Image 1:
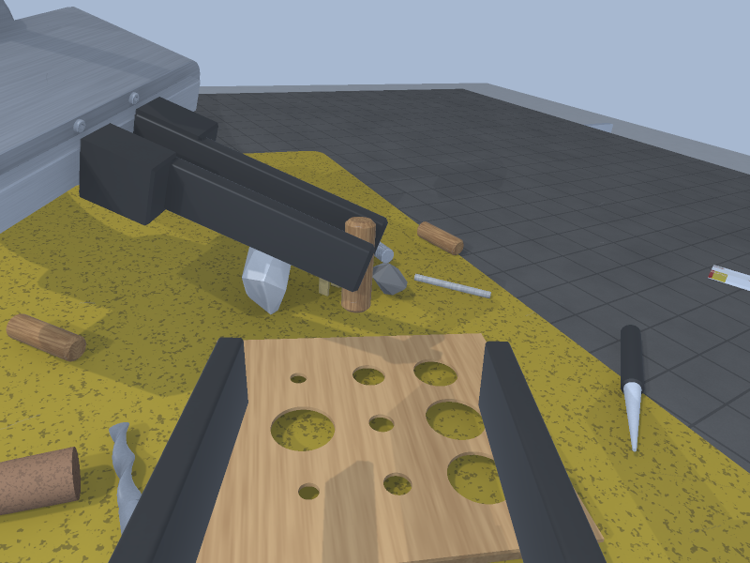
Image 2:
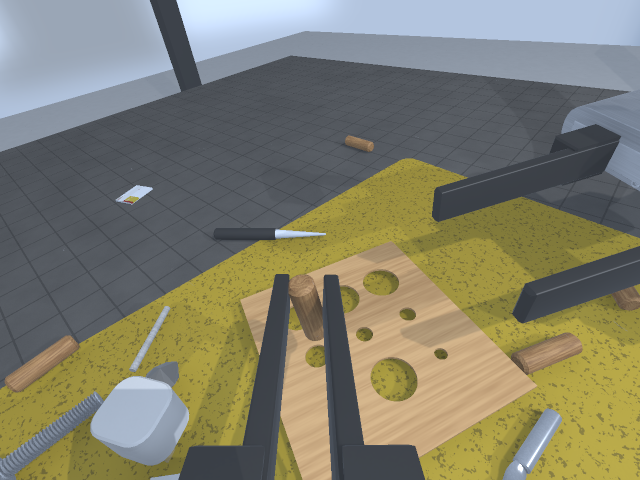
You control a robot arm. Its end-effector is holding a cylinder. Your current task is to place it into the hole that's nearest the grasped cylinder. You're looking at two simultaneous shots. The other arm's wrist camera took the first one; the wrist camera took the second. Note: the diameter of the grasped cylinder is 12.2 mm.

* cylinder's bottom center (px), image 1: (355, 308)
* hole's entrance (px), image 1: (368, 374)
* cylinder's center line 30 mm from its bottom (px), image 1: (359, 240)
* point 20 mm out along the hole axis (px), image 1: (372, 337)
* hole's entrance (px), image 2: (317, 355)
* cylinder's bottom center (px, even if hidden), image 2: (317, 331)
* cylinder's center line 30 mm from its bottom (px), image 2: (303, 294)
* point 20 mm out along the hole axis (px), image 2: (313, 336)
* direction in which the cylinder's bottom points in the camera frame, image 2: [0.19, 0.72, 0.67]
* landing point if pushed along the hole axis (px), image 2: (323, 367)
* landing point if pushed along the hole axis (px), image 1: (350, 375)

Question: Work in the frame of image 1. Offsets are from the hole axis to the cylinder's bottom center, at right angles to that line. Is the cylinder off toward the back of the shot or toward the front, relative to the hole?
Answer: Toward the front

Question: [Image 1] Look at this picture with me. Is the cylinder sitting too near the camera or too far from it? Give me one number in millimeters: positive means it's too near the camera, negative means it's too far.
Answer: +1.5 mm

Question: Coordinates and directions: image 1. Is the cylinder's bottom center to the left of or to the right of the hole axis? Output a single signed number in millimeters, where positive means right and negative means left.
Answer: -8.3

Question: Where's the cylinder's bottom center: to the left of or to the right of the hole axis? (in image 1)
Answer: left

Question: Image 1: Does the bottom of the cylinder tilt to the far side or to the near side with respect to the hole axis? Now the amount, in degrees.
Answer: near side, 6 degrees

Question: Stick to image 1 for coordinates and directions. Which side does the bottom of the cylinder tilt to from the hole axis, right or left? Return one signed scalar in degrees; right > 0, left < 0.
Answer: +1

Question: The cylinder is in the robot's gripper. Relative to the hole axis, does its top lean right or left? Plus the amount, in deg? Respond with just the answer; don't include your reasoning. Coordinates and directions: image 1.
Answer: left, 1 degree
